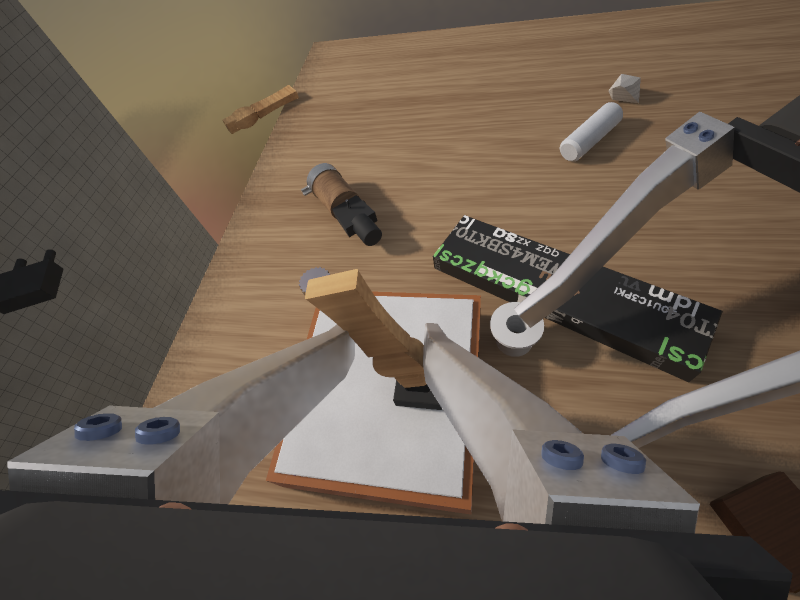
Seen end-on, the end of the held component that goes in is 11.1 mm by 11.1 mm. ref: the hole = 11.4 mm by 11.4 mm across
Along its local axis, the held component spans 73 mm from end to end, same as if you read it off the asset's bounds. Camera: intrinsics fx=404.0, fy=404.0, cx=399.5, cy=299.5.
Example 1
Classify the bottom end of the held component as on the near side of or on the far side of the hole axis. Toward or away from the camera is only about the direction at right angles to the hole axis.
Near side
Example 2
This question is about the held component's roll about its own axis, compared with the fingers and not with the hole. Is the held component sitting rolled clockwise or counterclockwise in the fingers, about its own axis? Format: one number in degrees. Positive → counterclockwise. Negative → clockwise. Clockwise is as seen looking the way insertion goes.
1
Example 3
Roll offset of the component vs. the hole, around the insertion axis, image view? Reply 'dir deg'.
ccw 6
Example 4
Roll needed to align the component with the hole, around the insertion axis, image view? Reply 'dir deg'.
cw 6
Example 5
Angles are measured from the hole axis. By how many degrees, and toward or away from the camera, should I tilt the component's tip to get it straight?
5 degrees, away from the camera.
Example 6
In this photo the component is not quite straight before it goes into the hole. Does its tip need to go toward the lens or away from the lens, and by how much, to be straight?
Away from the lens, 5°
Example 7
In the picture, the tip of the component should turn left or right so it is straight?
left
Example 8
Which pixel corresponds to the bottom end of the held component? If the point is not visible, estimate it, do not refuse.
(415, 375)
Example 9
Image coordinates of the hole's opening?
(419, 379)
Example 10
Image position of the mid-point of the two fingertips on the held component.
(389, 341)
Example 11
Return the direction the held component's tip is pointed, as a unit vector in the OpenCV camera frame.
[0.37, 0.51, 0.77]
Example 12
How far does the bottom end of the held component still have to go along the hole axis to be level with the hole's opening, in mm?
12 mm
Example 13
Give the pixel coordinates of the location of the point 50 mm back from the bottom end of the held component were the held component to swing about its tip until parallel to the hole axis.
(396, 318)
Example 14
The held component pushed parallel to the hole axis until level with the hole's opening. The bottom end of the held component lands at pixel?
(418, 384)
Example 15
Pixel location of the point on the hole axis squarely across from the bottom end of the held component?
(416, 369)
